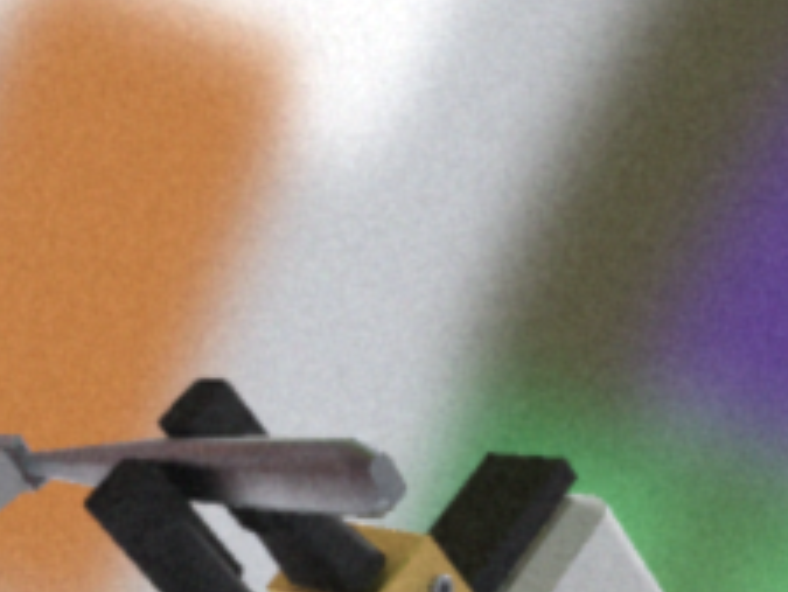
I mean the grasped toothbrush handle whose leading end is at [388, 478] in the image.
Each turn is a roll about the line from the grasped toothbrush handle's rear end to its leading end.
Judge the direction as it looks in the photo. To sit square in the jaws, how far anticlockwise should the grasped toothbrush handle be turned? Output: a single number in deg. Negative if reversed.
9

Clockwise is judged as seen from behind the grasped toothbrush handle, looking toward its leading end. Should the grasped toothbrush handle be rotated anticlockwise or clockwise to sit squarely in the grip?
clockwise
